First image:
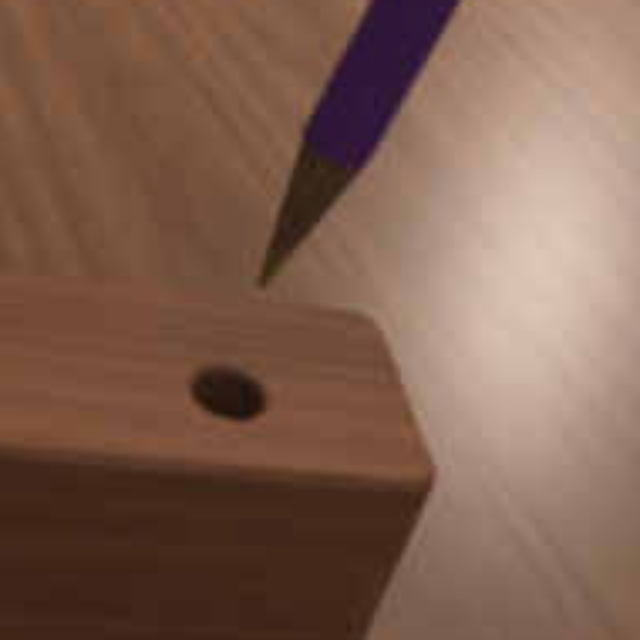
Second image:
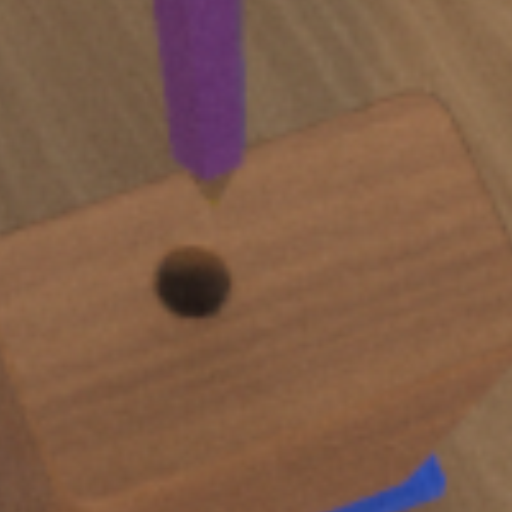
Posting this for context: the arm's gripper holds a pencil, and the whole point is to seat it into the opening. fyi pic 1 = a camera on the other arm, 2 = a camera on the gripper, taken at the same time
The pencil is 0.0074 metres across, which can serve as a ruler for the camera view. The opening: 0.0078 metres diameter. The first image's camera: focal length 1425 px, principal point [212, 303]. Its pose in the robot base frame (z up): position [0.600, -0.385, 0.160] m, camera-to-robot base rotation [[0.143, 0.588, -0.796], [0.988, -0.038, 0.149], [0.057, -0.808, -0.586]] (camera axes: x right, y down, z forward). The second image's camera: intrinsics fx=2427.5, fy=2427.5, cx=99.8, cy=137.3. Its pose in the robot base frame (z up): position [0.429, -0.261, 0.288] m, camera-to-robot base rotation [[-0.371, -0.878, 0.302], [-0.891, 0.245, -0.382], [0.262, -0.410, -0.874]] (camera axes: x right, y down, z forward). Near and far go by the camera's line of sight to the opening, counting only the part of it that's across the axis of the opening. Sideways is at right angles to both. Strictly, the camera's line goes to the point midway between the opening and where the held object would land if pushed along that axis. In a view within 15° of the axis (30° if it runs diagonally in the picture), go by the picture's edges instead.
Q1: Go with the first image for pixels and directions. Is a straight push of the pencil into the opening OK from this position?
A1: No. Tilt the pencil's tail end 9 degrees left, pivoting on its leading end. Shift the pencil 3 mm farther from the camera. Then push it straight in.
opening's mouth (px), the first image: [228, 392]
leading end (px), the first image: [260, 285]
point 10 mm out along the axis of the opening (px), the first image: [253, 315]
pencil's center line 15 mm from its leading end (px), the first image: [328, 160]
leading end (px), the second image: [214, 203]
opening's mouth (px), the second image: [193, 280]
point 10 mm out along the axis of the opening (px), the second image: [206, 249]
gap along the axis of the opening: 15 mm
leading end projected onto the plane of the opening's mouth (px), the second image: [194, 253]
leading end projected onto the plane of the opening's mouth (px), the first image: [221, 408]
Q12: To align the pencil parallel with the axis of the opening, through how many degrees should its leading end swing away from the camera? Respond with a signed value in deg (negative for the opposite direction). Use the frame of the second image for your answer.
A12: -4
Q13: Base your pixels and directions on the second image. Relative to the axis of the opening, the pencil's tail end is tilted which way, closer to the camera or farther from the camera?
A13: closer
